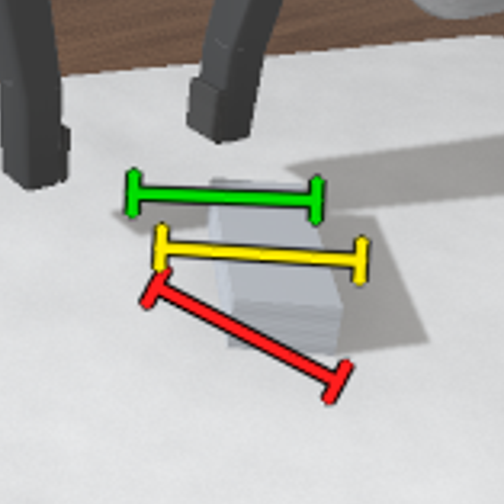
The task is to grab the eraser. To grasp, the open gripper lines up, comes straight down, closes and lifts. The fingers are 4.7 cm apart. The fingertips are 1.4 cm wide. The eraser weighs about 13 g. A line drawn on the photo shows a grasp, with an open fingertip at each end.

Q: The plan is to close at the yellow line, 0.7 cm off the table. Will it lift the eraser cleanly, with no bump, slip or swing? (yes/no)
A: yes
